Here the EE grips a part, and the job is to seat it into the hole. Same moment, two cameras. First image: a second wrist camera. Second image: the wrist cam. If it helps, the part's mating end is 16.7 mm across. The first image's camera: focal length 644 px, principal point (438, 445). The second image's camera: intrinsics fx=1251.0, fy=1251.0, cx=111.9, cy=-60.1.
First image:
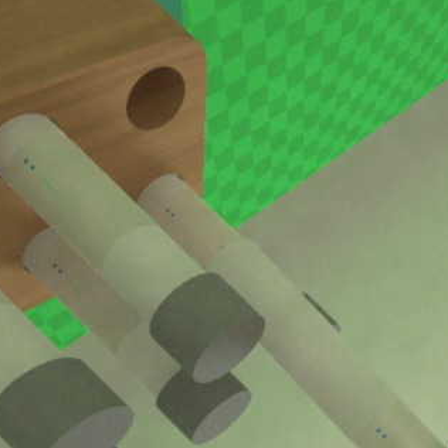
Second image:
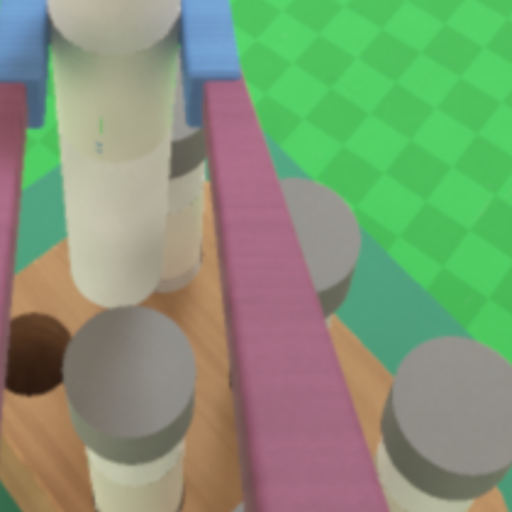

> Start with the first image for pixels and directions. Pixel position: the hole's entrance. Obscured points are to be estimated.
(156, 99)

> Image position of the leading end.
(227, 261)

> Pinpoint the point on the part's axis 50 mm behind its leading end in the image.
(356, 399)

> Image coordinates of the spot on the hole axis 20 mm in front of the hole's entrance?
(212, 153)

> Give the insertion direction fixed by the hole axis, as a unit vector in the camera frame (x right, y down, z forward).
[-0.71, -0.70, 0.04]

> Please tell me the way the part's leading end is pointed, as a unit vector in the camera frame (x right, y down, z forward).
[-0.68, -0.73, 0.07]

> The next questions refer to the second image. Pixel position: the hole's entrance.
(32, 353)

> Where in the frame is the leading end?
(116, 265)

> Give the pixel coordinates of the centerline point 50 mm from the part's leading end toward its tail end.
(115, 136)

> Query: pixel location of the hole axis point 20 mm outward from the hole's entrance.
(22, 315)

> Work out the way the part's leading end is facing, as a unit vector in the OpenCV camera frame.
[0.01, 0.59, 0.80]

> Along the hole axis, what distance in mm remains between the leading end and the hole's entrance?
37.8 mm

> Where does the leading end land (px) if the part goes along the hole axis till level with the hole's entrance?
(123, 343)

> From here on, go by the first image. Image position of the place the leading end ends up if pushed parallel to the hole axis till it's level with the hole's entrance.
(126, 162)

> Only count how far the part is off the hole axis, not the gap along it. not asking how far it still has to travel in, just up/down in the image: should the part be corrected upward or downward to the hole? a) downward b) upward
b

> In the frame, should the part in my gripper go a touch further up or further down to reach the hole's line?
up

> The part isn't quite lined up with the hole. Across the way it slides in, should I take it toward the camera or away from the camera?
toward

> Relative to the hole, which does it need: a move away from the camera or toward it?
toward

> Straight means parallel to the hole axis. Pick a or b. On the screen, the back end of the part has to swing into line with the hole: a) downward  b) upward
b

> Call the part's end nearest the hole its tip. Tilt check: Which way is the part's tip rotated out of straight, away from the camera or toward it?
The tip is rotated 2° away from the camera.
